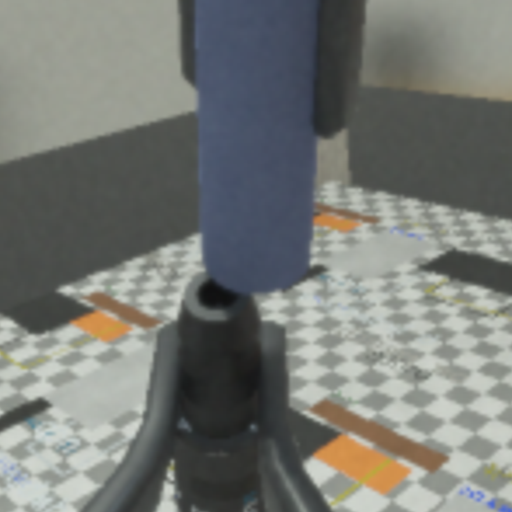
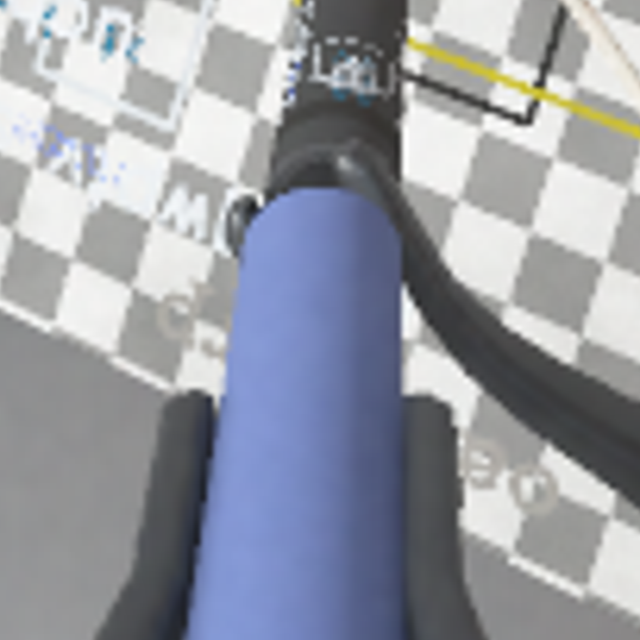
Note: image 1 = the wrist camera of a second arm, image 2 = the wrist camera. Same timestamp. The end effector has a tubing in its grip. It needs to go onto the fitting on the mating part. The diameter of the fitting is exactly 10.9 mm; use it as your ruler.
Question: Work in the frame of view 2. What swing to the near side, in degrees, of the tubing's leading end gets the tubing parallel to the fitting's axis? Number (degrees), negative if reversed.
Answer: -1

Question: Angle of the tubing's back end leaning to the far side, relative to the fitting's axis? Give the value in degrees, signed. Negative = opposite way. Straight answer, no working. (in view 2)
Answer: 1

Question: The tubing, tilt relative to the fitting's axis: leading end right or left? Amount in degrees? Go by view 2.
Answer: 2° left

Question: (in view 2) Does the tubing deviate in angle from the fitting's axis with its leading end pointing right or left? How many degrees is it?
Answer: 2° left

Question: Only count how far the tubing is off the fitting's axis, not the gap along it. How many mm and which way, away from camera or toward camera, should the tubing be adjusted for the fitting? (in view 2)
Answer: 8 mm away from the camera.

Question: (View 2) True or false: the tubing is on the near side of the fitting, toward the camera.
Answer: True

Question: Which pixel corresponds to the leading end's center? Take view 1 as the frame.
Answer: [256, 252]

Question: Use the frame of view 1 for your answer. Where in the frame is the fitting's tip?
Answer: [217, 293]

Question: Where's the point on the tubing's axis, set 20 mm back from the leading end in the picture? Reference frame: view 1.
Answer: [258, 132]

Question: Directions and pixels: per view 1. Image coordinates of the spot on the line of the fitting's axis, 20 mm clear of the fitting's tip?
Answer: [212, 167]

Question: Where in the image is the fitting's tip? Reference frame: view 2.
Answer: [316, 327]

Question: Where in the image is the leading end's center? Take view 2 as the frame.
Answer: [322, 254]

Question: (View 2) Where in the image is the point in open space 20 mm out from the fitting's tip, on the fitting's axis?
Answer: [298, 482]

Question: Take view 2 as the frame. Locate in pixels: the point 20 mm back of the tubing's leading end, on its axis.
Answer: [312, 405]

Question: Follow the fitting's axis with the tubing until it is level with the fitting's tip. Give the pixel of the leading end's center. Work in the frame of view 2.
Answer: [322, 251]

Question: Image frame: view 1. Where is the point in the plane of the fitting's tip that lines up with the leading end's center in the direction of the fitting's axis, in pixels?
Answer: [256, 254]
